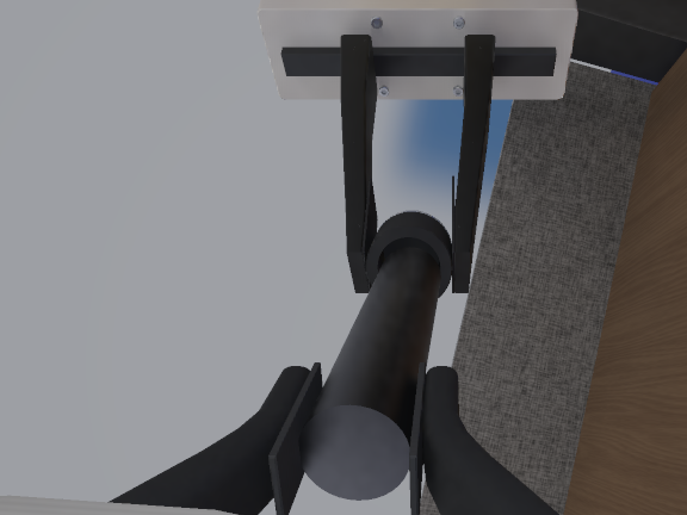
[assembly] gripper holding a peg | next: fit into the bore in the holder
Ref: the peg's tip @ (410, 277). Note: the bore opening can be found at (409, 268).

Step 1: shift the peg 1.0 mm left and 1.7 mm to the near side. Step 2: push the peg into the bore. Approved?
No. That move goes the wrong way. Swing the peg's tail end 2° right, pivoting on its tip. Shift the peg 1.0 mm left and 1.7 mm to the far side. Then guide it straight in.
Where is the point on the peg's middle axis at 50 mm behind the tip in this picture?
(389, 342)
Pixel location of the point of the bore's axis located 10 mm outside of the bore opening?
(407, 277)
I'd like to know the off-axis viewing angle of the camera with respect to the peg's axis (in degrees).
18°
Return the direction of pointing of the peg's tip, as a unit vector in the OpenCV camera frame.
[0.04, -0.43, 0.90]
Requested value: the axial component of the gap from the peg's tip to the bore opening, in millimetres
13.9 mm
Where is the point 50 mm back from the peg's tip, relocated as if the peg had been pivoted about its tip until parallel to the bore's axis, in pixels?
(397, 342)
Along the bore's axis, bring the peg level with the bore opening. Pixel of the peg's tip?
(413, 264)
